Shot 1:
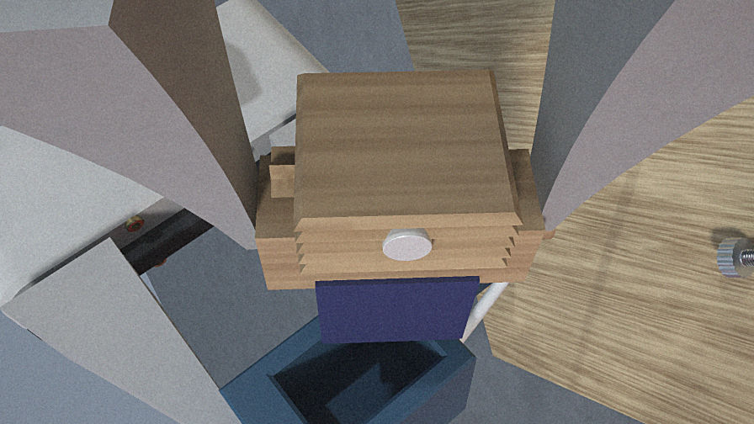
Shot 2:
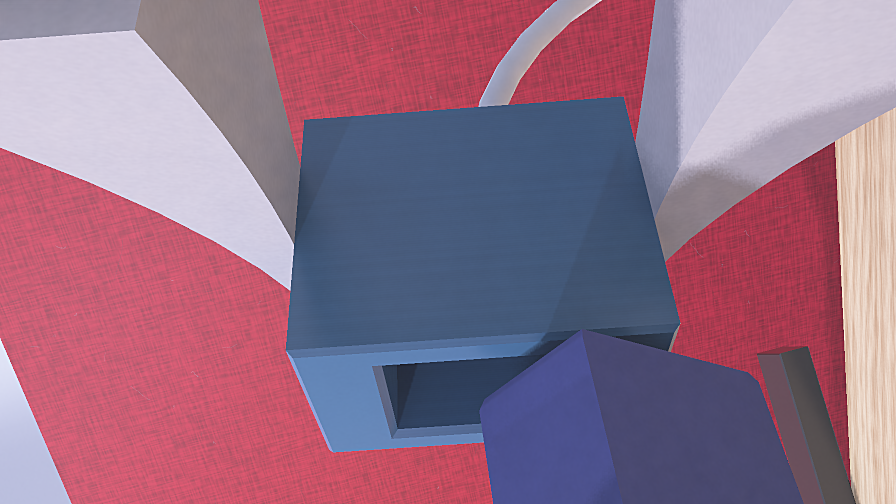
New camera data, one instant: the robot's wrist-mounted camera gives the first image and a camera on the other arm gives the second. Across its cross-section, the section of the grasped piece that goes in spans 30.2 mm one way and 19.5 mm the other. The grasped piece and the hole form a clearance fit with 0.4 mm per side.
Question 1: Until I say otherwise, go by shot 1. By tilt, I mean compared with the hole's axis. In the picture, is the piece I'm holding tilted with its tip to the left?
Yes
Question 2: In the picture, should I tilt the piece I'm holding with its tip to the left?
No
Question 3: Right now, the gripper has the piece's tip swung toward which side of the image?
Left
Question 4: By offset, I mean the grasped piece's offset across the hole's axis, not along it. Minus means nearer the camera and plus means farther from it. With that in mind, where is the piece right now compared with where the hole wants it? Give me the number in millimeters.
+12 mm
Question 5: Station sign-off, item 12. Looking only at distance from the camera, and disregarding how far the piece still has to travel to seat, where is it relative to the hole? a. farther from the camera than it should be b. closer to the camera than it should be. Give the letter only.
a
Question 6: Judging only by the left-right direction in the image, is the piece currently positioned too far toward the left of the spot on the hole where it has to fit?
No
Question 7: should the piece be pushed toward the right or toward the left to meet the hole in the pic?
toward the left
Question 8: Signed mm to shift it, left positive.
9 mm
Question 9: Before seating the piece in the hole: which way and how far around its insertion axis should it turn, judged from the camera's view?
counterclockwise 37°
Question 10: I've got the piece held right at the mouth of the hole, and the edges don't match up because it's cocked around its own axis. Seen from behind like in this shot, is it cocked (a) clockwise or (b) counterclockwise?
a
